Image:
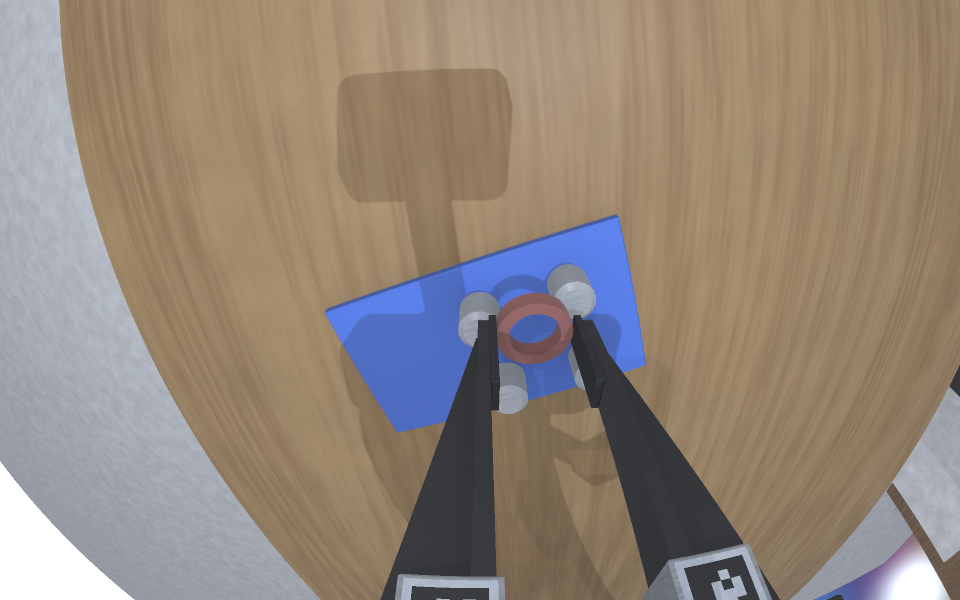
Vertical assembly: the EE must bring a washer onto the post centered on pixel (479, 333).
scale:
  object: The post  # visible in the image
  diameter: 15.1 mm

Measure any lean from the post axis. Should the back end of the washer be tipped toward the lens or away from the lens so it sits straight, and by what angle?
Toward the lens, 7.0°
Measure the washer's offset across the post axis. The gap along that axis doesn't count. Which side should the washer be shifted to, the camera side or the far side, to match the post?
The far side, 3.3 mm.
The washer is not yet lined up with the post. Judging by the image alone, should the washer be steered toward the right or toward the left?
Toward the left
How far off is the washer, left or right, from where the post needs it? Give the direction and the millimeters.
18.1 mm right
